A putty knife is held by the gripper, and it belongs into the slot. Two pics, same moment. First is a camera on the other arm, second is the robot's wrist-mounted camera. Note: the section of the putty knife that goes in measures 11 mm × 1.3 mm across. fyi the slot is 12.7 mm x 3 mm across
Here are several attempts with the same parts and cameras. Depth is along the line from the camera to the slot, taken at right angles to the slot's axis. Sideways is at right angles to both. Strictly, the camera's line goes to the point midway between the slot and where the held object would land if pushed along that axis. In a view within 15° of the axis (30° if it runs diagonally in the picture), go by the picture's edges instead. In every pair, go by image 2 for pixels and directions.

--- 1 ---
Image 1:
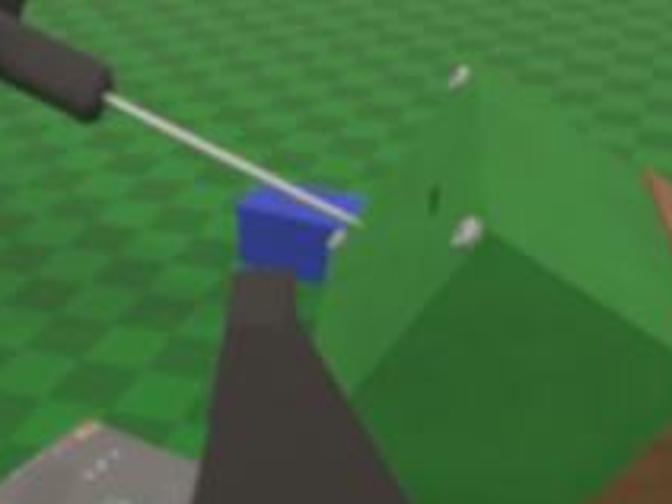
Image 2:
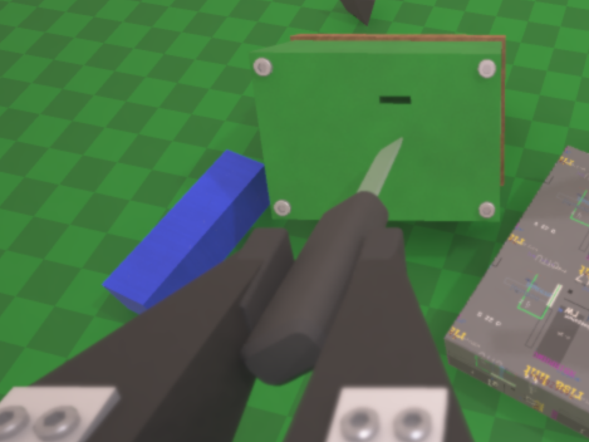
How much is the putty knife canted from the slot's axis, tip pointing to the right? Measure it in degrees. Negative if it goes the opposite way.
0.6
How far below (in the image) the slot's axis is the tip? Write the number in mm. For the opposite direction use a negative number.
15
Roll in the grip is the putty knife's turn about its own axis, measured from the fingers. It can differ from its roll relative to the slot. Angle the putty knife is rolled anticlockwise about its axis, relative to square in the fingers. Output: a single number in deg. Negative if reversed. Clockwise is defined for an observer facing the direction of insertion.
31.6
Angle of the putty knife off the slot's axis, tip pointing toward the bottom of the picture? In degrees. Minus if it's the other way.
-6.3
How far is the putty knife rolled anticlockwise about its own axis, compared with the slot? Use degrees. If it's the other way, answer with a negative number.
32.2
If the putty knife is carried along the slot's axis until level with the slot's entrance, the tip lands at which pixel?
x=396, y=138

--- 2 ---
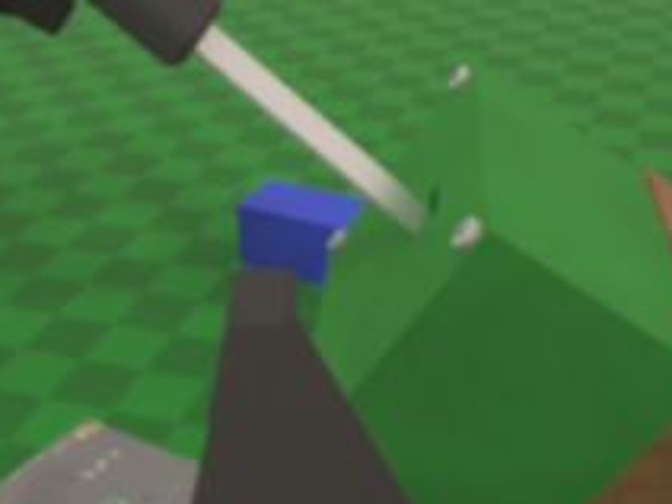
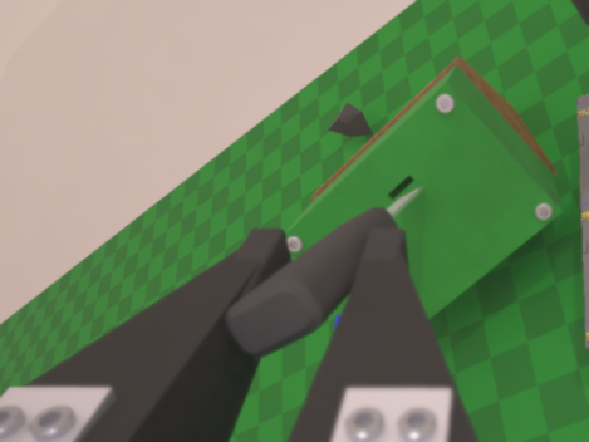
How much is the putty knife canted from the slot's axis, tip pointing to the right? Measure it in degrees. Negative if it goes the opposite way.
7.1
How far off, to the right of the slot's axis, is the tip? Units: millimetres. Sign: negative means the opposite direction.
5
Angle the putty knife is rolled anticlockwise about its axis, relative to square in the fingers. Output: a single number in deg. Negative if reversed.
28.6
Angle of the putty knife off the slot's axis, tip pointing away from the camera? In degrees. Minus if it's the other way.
3.2
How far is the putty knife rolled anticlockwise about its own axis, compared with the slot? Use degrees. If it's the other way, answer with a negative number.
-12.6
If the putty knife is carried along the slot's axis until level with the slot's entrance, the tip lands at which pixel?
x=413, y=191

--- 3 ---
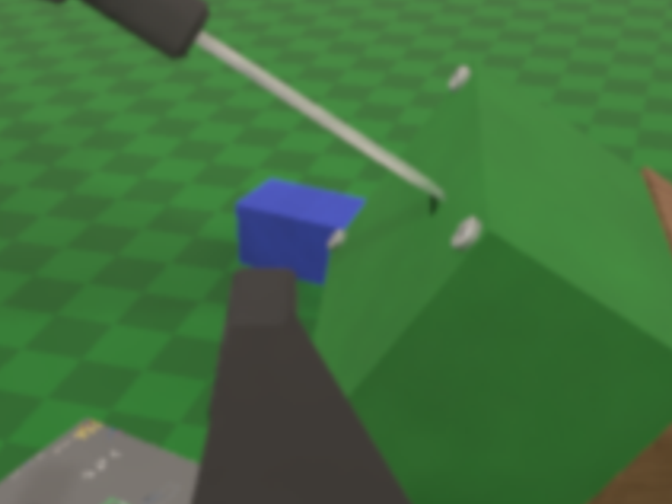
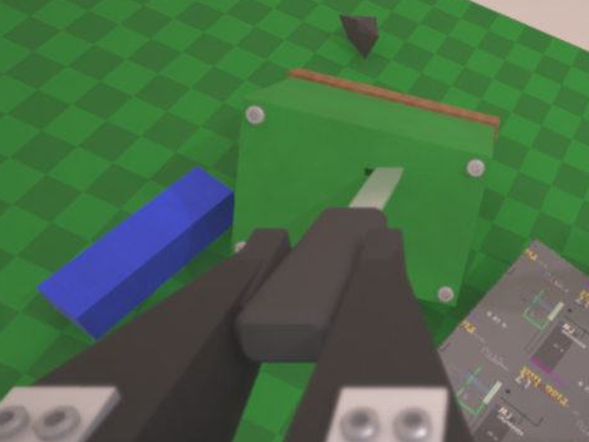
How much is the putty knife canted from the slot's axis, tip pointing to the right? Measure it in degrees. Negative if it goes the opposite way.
0.0
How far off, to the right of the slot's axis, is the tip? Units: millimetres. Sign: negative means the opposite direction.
4
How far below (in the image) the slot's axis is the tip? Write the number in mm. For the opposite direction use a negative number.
-3
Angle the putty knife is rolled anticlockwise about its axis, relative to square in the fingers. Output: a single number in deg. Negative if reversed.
0.0
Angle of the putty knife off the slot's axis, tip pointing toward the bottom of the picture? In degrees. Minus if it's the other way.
0.0
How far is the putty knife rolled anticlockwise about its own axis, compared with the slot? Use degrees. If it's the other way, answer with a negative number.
14.1
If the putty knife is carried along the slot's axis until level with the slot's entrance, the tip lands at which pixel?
x=390, y=167

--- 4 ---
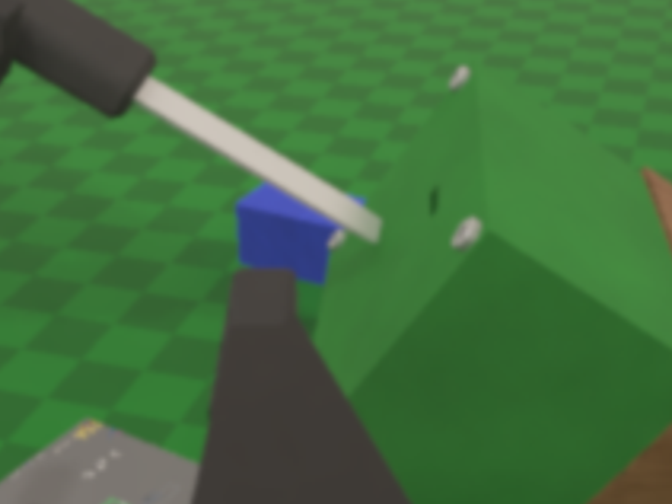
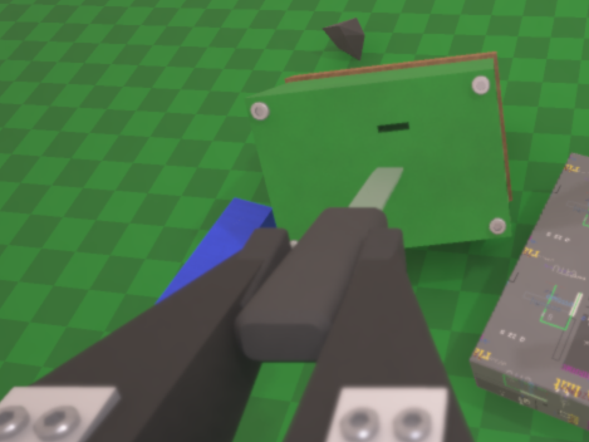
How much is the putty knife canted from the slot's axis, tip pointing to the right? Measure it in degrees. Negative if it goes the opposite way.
1.0
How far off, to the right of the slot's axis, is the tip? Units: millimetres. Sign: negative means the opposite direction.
-1
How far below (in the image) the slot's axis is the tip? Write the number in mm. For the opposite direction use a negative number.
15
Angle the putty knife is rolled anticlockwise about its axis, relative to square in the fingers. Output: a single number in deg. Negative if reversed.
0.0
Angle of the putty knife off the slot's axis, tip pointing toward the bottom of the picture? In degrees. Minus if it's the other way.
-1.9
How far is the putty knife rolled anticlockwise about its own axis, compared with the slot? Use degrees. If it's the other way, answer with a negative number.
-6.1
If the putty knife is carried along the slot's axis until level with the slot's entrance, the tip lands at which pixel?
x=392, y=165
